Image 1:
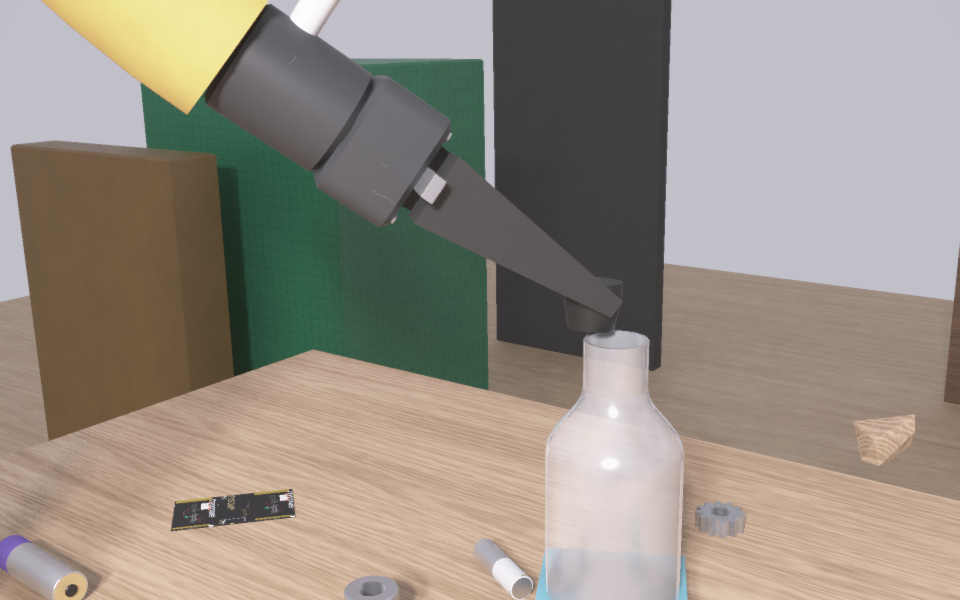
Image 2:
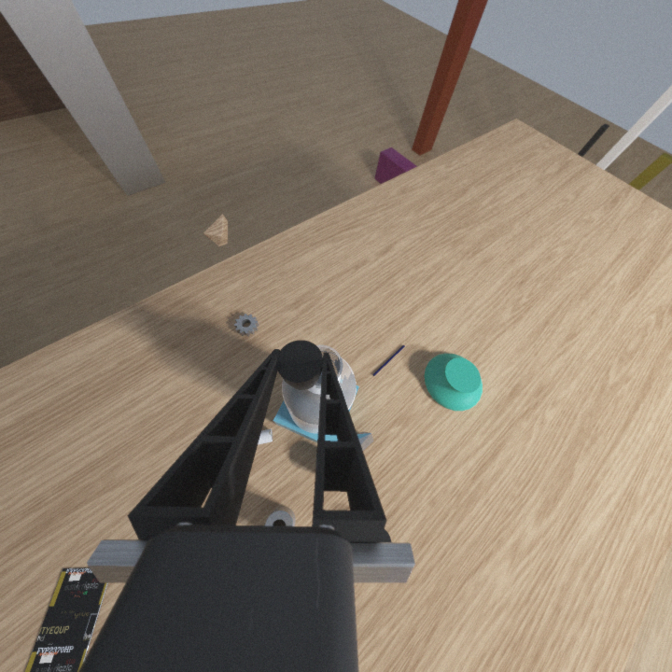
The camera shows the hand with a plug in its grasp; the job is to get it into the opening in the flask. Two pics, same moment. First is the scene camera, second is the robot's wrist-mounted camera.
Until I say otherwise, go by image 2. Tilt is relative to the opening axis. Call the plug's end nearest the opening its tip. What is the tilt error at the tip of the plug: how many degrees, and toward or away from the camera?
4.3° toward the camera

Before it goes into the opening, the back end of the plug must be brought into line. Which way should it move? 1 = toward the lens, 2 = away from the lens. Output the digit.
1

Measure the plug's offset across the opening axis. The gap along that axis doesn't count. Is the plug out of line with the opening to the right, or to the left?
left

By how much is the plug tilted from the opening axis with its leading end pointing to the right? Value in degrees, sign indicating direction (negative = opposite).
4.0

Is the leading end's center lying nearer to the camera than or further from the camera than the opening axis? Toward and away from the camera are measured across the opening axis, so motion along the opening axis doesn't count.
Nearer

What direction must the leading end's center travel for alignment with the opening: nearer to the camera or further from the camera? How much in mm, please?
7.9 mm further
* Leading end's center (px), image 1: (590, 328)
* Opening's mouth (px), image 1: (616, 339)
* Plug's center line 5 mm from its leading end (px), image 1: (591, 318)
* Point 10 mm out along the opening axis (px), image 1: (616, 319)
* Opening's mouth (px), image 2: (321, 364)
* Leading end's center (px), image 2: (303, 374)
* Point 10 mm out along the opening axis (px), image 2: (321, 359)
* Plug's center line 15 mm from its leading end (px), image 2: (301, 365)
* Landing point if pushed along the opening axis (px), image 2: (303, 375)
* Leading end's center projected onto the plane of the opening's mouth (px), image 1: (590, 334)

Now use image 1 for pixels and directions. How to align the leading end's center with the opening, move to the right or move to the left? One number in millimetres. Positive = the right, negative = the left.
12.3
